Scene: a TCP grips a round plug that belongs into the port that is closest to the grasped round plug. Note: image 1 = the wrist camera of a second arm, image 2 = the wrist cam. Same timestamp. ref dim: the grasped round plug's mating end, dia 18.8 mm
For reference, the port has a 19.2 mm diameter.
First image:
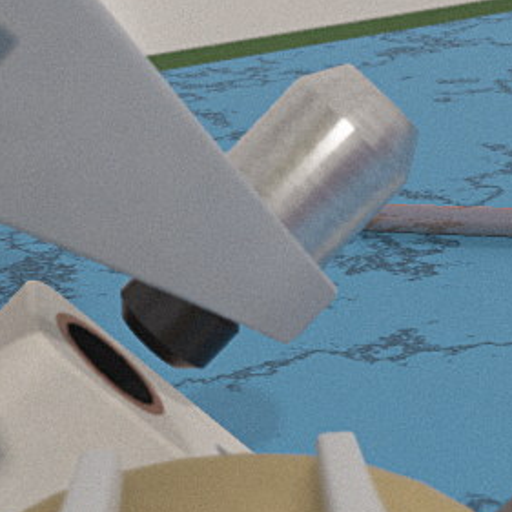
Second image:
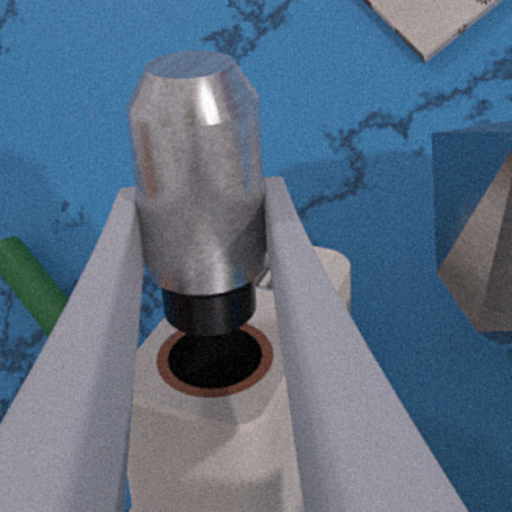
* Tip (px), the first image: [151, 340]
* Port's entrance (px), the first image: [110, 363]
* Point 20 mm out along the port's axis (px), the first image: [195, 275]
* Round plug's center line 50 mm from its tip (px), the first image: [365, 117]
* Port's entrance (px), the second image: [214, 355]
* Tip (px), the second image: [211, 317]
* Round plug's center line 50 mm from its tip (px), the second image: [191, 86]
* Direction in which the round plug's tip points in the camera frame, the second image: [0.06, 0.92, 0.38]
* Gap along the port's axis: 6.8 mm
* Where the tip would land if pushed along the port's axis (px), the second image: [213, 344]
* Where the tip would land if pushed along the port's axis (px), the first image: [122, 370]
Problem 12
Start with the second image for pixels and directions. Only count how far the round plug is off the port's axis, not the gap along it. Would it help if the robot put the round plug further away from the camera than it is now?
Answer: No
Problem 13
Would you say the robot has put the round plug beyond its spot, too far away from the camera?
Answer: Yes
